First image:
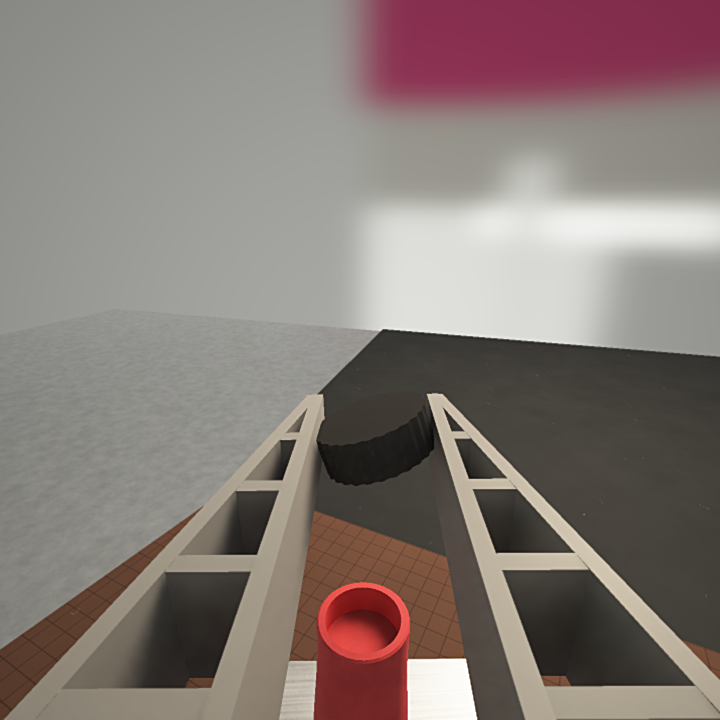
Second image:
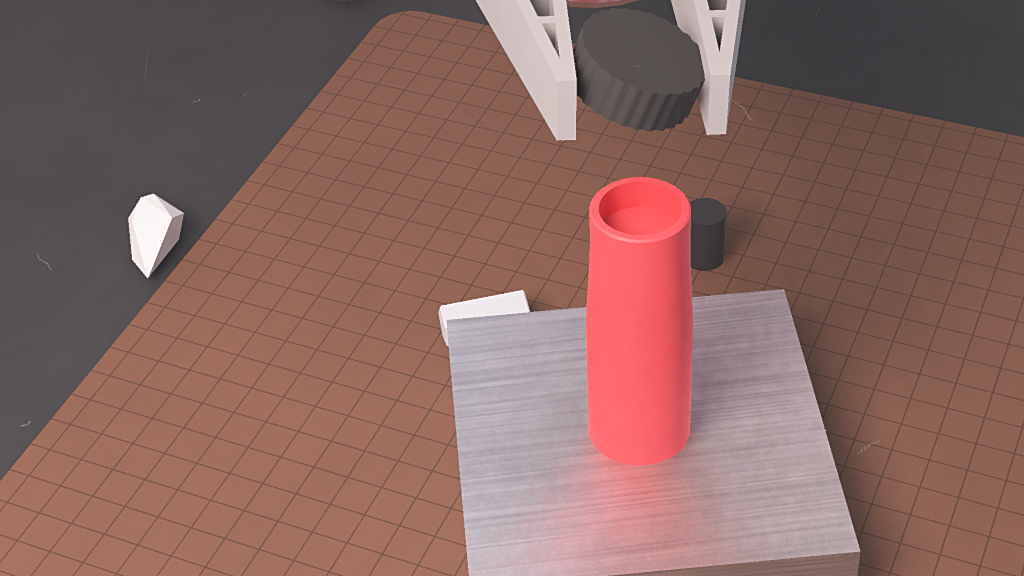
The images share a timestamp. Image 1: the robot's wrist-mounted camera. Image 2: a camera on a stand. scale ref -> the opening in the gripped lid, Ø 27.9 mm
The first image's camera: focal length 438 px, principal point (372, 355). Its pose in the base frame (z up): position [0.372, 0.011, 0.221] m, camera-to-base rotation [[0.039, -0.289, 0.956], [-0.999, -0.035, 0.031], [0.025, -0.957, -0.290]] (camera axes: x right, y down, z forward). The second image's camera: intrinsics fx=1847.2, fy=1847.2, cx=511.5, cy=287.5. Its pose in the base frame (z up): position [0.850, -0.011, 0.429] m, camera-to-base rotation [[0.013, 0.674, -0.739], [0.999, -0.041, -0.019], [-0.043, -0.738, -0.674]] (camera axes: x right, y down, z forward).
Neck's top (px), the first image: (363, 617)
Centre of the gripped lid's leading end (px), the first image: (381, 452)
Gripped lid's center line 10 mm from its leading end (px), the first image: (370, 420)
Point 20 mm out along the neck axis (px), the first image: (364, 561)
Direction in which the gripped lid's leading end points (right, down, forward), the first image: [0.30, 0.93, 0.23]
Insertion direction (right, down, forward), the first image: [-0.02, 0.96, 0.29]
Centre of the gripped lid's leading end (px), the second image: (629, 86)
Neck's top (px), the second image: (640, 207)
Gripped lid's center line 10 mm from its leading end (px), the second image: (642, 55)
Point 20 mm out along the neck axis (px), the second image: (640, 148)
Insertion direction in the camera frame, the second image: [0.04, 0.74, 0.67]
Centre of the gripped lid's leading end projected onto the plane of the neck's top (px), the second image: (629, 235)
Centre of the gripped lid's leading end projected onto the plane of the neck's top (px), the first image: (376, 588)

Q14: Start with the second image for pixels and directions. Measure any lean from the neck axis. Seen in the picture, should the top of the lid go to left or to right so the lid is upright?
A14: left

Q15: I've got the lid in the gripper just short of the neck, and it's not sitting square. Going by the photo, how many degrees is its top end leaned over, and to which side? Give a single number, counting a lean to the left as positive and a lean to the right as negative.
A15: -19°

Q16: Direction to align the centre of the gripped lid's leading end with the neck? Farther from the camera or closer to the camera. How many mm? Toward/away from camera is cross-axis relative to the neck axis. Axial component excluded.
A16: Farther, 11 mm

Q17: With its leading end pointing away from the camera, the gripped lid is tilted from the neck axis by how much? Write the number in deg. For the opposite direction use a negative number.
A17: 1

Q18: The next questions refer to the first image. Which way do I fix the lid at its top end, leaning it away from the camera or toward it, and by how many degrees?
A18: Toward the camera, 3°

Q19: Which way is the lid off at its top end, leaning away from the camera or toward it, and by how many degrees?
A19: Away from the camera, 3°
